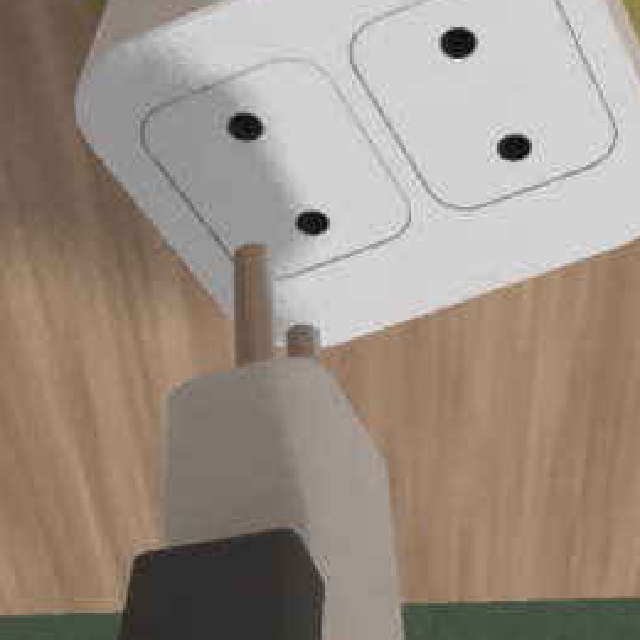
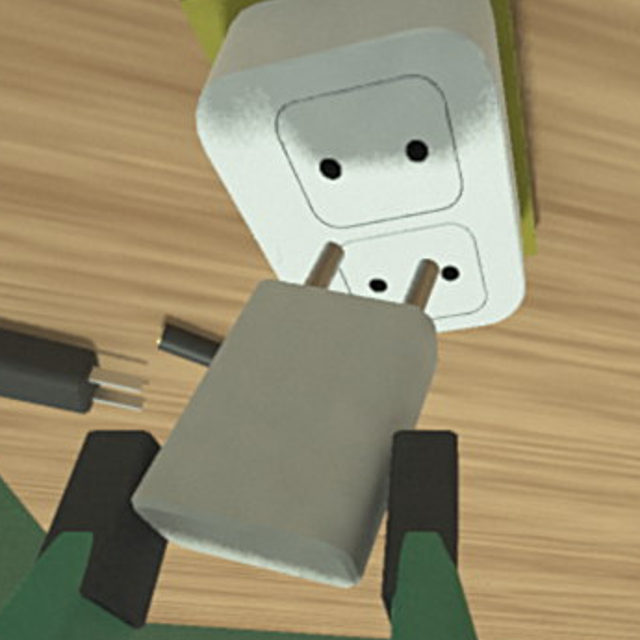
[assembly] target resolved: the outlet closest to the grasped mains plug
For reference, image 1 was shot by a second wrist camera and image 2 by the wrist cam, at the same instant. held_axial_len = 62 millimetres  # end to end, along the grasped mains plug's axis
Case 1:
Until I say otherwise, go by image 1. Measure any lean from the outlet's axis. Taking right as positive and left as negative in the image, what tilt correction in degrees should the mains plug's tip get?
8°

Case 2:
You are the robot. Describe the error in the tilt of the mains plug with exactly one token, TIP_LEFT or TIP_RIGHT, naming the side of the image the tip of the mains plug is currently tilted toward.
TIP_LEFT

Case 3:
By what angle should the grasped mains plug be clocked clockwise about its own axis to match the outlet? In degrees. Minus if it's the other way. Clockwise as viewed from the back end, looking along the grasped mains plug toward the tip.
-12

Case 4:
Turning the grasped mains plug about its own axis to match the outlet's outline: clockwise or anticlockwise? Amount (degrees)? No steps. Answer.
Anticlockwise, 12 deg

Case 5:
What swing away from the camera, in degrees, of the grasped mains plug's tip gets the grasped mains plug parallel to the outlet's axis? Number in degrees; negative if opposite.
+12

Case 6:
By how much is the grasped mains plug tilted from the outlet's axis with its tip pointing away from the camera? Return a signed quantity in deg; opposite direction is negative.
-12

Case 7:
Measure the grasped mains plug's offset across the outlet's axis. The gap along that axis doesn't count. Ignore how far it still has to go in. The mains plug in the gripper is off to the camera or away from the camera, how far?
To the camera, 4.3 mm.

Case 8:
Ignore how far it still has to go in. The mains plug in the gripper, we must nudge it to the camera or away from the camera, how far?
Away from the camera, 4.3 mm.

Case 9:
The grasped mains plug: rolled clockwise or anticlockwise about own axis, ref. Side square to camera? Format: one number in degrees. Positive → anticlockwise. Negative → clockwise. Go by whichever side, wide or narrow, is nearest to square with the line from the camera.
+17
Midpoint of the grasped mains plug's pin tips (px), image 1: [278, 292]
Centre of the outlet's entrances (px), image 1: [280, 176]
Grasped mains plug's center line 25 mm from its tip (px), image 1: [287, 493]
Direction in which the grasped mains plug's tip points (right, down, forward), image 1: [-0.14, -0.76, 0.64]
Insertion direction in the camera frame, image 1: [-0.05, -0.59, 0.80]
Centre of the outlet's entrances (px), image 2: [373, 160]
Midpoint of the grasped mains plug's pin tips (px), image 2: [382, 257]
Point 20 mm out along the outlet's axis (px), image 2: [365, 220]
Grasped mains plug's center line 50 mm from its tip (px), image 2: [279, 478]
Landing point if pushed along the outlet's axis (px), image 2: [390, 174]
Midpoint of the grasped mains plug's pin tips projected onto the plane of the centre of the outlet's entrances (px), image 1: [295, 153]

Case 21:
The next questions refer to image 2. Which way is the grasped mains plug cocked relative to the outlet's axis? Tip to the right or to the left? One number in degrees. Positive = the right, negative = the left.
+13
